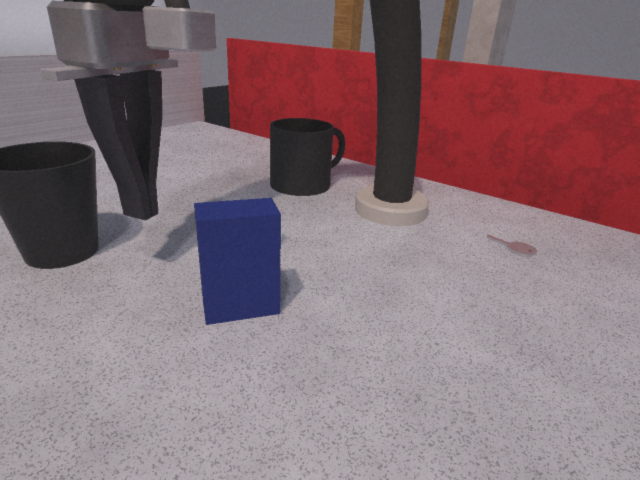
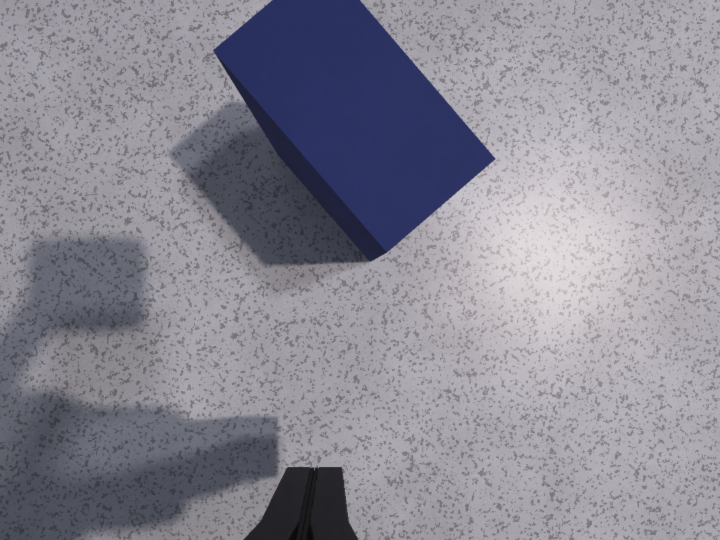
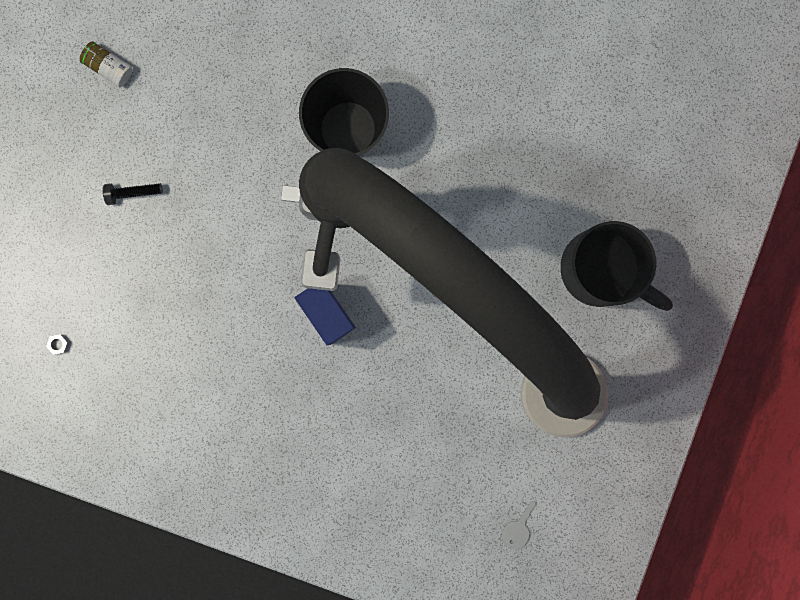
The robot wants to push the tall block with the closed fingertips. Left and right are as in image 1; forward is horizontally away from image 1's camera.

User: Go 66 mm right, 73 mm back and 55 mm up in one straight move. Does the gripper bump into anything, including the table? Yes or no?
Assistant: No
